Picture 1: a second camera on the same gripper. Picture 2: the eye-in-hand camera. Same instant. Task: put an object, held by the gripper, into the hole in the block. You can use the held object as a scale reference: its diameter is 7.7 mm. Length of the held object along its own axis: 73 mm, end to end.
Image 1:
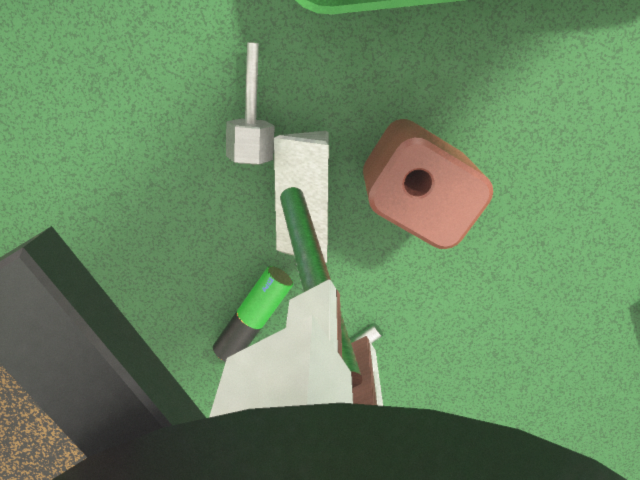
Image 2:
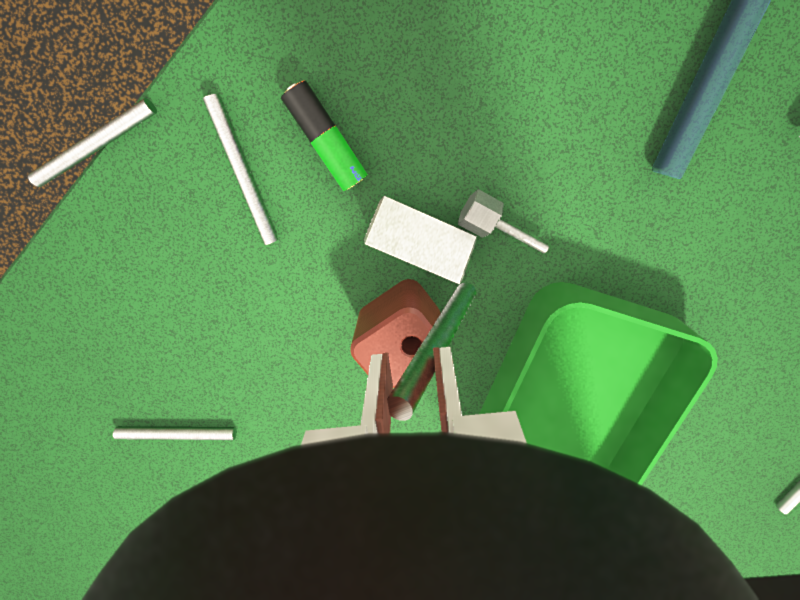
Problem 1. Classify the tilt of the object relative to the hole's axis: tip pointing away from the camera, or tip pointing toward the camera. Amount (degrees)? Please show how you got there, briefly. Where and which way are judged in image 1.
Tip at [292, 197]
30 mm back along its center line: [309, 257]
If it were straight, that would be at [284, 231]
The difference has a component of 32.5 px away from the camera
At about 3.46 px/mm, that's 32.5 / 3.46 = 9.4 mm
Its tail end leans asin(9.4 / 30) = 18° that way, so its tip points toward the camera
=> 18 deg toward
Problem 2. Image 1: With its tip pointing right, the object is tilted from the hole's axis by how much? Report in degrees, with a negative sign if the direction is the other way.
-9
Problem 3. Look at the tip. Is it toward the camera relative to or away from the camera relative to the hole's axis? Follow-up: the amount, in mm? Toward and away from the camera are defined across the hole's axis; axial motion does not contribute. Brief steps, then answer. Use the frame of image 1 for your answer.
Image 1: tip at [292, 197], hole at [418, 183]
Image 2: tip at [466, 291], hole at [411, 346]
Let g be the gap along the axis, d the offset away from image 1's camera, and s the offset to the right in image 1
s ≈ -42.7 mm
In image 1 it looks -14.7 mm out along the axis: 0.31 g + 0.9 d + 0.31 s = -14.7
In image 2 it looks -21.0 mm out along the axis: 0.47 g - 0.21 d + 0.86 s = -21.0
Solving: g = 28.4 mm, d = -11.4 mm
=> 11.4 mm toward
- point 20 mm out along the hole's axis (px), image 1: [427, 200]
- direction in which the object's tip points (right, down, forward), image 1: [-0.20, -0.61, 0.77]
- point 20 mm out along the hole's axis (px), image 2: [412, 368]
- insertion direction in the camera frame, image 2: [0.01, -0.37, 0.93]
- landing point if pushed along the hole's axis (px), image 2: [459, 268]
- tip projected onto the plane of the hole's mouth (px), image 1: [297, 173]
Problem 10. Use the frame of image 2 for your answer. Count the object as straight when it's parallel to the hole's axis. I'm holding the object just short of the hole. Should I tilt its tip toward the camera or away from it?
Away from the camera.
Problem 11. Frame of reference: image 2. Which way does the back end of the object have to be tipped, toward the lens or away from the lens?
Toward the lens
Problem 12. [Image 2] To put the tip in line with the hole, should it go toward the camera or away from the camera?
away
